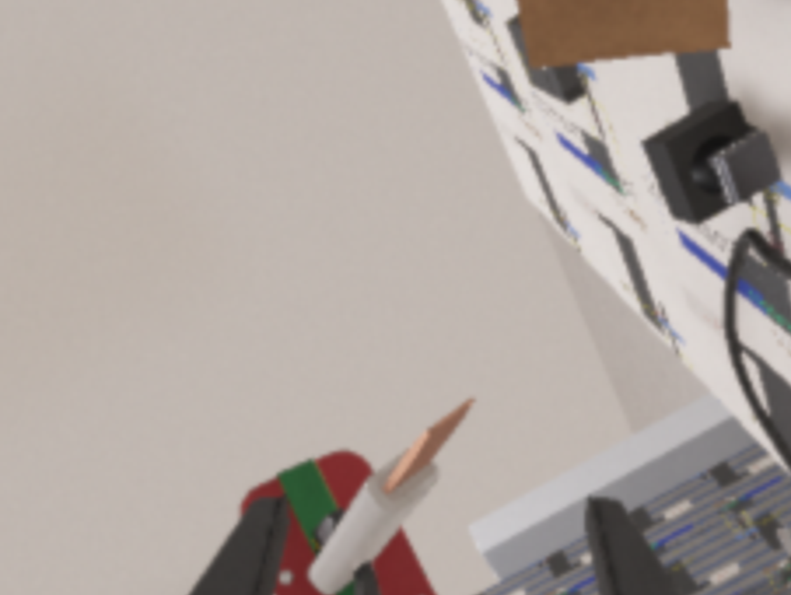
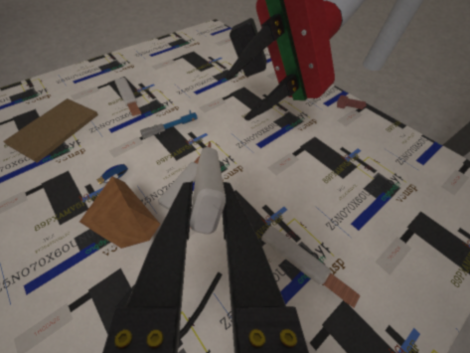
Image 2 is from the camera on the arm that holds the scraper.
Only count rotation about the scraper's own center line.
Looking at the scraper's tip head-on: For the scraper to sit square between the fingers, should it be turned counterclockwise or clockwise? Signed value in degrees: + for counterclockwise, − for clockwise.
-15

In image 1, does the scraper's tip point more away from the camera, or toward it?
toward
